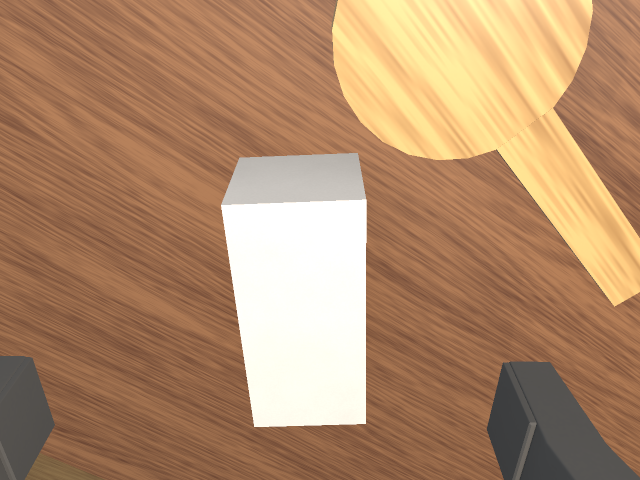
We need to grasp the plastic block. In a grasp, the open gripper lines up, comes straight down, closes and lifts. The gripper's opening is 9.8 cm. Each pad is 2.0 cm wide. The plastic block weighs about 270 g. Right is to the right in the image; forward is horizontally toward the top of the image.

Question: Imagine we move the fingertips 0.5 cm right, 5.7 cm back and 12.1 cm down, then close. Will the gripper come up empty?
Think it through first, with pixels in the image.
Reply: Open fingertips: (205, 289) and (411, 292)
Their height above the table: 1.7 cm
Way in: clear.
The fingers overlap it by 3.2 cm from their tips.
Width at the pads: 5.3 cm
Once gripped, the pads press on it head-on.
Weight: about 270 g
Center of mass: (304, 294), 0.4 cm horizontally from the middle of where it's gripped
The pads can hold that.
Answer: No
